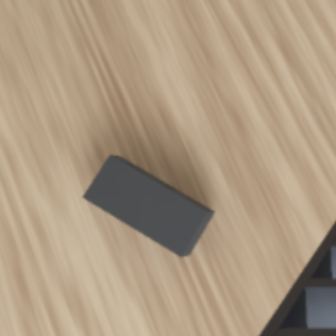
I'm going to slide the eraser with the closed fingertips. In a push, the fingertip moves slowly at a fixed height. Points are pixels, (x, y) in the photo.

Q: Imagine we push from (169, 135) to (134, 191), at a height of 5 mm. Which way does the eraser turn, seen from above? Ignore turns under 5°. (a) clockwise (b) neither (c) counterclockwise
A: c
